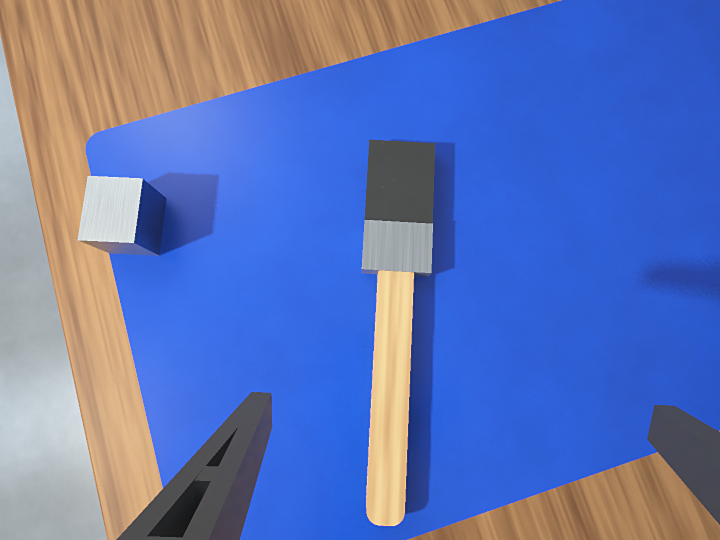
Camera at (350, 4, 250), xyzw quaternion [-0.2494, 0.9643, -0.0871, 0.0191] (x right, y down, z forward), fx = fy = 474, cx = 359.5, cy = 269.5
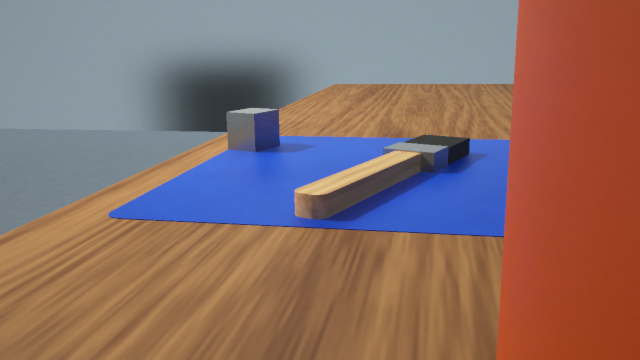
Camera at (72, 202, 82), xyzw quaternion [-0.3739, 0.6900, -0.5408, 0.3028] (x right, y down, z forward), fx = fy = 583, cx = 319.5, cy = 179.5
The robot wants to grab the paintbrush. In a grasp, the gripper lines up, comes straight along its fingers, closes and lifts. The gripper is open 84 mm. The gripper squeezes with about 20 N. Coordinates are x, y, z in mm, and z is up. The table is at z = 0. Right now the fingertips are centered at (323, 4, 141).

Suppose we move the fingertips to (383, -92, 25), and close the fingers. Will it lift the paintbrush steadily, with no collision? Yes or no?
No

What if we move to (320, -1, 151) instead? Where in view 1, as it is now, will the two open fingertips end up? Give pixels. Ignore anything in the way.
(289, 401) and (707, 414)

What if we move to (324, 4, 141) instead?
(268, 408) and (646, 420)

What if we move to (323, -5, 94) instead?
(312, 367) and (573, 375)
